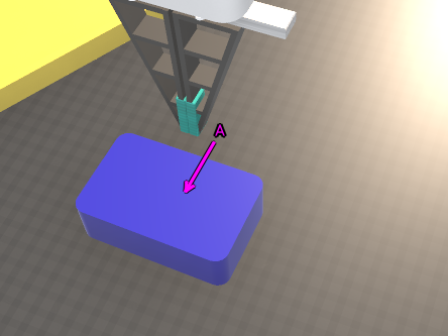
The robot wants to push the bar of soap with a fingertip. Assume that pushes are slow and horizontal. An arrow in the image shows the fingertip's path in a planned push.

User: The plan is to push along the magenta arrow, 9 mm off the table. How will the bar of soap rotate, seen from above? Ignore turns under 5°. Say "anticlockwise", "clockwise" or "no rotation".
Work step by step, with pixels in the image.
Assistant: The push goes from [213, 142] to [185, 190].
In the image, it goes mostly down.
The center of mass is at [171, 206]. Projected to the push's height, it's at [172, 210].
The push's line passes through the center of mass.
Pushing down, through the center of mass, slides it with almost no turn.
Answer: no rotation
